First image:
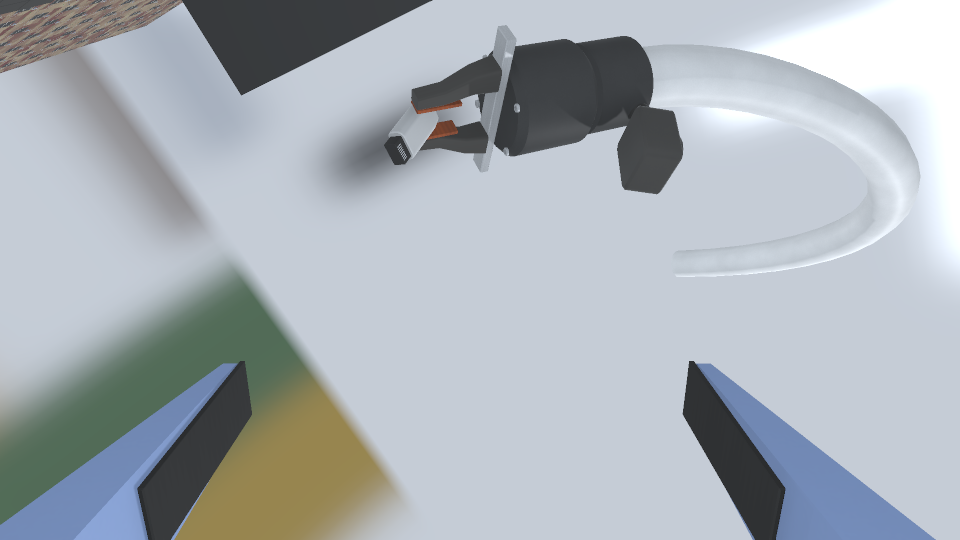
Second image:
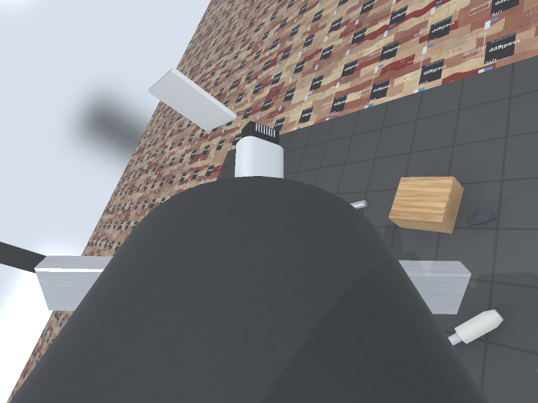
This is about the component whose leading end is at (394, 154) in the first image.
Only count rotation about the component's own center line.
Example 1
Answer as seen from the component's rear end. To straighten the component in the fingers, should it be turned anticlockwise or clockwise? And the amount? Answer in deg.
30° anticlockwise

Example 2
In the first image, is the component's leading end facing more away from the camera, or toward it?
toward

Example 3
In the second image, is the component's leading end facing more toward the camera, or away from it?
away
